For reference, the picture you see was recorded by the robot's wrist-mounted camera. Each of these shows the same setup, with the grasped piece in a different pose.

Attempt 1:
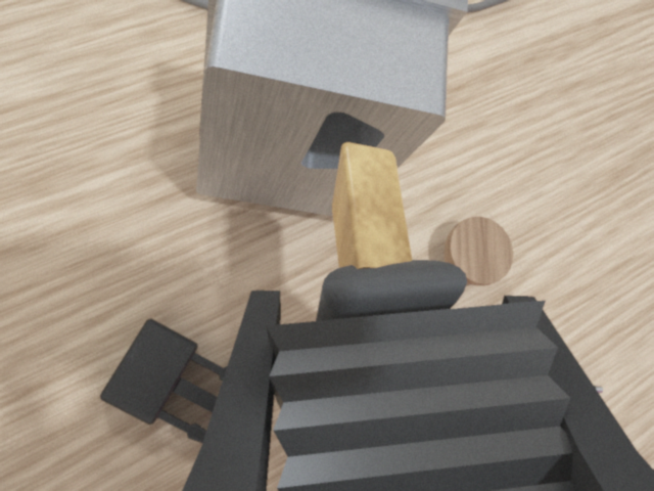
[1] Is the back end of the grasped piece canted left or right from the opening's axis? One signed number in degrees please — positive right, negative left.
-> 11
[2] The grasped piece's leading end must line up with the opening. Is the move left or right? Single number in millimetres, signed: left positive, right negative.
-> 5.9
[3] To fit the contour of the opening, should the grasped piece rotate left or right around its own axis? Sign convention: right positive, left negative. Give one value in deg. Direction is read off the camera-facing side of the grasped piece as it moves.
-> 11
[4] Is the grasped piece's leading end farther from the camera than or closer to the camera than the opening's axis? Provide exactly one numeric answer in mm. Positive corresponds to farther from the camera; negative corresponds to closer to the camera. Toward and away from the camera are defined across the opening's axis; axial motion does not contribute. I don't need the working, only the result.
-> -14.9
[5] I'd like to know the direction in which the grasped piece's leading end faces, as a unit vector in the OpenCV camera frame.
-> [-0.11, -0.93, 0.34]

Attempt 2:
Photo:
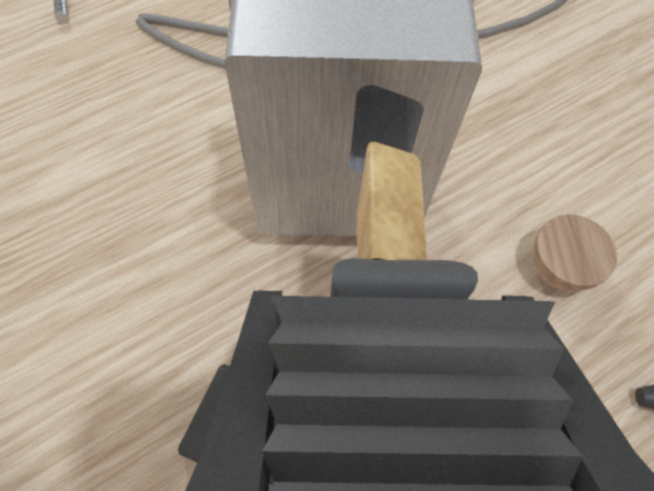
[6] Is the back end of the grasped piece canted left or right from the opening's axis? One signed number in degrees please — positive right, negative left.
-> 0
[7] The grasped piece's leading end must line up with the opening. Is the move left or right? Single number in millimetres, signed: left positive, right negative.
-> 0.2
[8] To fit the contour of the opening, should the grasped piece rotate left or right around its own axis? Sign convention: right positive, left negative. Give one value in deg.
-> 0
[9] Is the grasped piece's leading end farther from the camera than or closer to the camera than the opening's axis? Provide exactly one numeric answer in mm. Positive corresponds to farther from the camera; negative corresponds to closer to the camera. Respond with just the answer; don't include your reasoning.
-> -0.3
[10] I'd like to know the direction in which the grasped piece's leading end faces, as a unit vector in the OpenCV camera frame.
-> [0.01, -0.90, 0.43]

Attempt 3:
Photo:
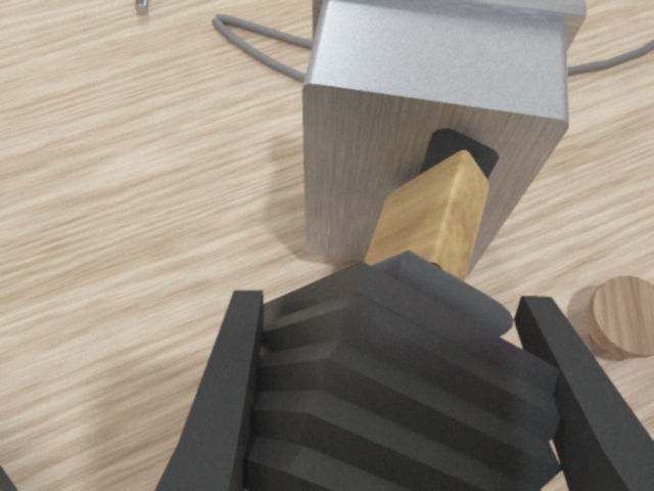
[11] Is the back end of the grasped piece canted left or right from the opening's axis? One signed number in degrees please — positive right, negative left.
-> -10
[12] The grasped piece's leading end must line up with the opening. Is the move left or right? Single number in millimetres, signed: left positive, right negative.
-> -2.8
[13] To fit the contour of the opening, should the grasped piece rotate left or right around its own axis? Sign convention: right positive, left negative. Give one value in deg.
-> -26
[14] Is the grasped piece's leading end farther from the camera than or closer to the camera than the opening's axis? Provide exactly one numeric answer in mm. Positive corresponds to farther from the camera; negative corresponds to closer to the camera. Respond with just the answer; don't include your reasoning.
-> -1.5
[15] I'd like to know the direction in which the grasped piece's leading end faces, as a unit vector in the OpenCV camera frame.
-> [0.33, -0.86, 0.40]

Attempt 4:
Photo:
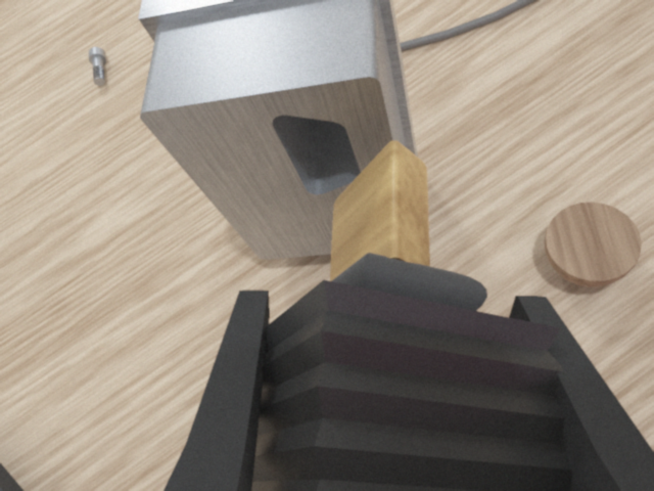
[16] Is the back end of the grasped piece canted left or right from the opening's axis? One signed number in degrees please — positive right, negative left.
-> -2
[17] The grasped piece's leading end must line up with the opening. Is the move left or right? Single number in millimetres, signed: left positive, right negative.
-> 16.5
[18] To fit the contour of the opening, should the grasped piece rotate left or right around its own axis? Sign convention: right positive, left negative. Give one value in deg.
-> -37
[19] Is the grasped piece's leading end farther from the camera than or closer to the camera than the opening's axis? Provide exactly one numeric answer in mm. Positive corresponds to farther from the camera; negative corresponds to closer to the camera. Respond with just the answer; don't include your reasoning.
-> -2.4
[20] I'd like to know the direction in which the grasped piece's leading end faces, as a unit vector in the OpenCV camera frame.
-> [0.05, -0.91, 0.42]
